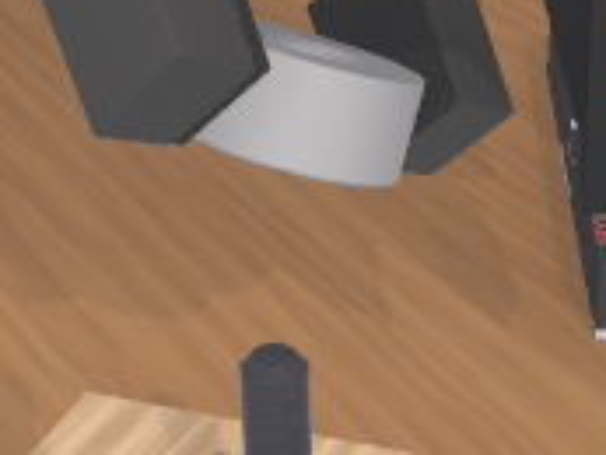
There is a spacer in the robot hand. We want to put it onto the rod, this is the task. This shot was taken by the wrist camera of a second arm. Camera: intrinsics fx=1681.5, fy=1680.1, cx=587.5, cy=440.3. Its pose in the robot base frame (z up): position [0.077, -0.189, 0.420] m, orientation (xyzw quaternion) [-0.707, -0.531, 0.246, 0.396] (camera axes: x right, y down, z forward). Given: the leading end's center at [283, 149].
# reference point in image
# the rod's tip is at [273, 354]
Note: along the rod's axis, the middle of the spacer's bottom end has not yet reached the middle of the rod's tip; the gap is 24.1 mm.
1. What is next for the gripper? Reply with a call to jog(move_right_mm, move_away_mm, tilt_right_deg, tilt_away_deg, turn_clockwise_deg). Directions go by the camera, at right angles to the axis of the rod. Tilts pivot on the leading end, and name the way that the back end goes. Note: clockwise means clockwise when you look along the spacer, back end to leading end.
jog(-1.7, 2.3, -16, -14, 0)
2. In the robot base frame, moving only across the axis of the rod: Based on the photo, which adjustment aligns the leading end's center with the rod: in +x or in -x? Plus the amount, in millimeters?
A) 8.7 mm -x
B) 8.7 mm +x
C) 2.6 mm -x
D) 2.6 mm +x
C
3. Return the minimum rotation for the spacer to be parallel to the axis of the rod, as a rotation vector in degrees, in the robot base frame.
[18, 11, 0]
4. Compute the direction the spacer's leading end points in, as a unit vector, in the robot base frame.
[0.19, -0.31, -0.93]
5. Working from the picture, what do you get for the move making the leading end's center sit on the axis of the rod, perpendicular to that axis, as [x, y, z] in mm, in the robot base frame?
[-2.6, -1.3, 0.0]
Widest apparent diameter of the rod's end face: 46 px
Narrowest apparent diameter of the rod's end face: 24 px
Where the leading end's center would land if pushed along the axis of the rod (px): [290, 366]
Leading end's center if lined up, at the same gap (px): [265, 138]
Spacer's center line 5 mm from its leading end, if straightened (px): [282, 99]
